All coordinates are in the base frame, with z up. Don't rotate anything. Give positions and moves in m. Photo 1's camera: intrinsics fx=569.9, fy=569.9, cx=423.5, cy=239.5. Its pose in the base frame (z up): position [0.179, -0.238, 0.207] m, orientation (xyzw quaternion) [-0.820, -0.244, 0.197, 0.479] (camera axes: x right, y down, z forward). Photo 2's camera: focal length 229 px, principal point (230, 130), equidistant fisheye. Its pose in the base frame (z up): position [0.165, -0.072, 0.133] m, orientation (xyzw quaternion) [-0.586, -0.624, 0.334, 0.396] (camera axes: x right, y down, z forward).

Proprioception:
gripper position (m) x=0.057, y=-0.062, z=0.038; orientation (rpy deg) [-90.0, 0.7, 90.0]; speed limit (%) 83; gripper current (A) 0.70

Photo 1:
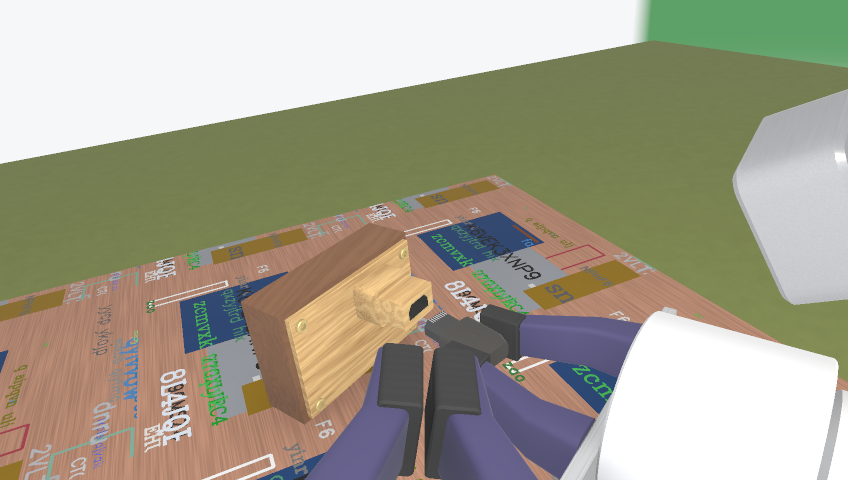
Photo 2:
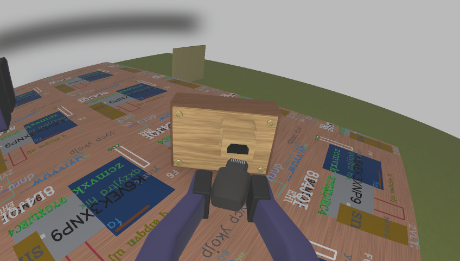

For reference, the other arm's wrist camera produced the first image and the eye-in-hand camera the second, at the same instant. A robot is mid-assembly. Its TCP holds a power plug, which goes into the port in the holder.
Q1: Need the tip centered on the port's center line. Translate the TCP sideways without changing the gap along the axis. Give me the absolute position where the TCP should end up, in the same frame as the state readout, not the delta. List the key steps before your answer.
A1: Now at x=0.057, y=-0.062, z=0.038
Move by x=0.000, y=0.000, z=0.006
x: 0.057 + 0.000 = 0.057
y: -0.062 + 0.000 = -0.062
z: 0.038 + 0.006 = 0.044
Final answer: x=0.057, y=-0.062, z=0.044
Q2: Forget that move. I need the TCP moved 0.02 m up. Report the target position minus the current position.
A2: x=0.000, y=0.000, z=0.020
